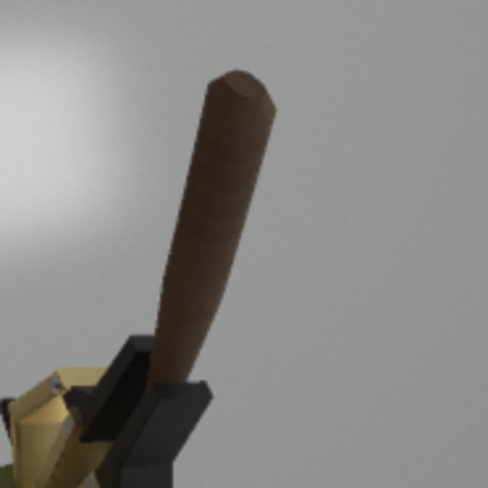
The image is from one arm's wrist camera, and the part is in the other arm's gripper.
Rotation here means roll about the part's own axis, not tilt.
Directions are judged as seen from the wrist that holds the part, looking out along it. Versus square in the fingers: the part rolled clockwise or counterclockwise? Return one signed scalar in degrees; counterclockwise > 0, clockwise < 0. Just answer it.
-14

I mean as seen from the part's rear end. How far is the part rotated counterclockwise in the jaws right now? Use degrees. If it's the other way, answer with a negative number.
-14
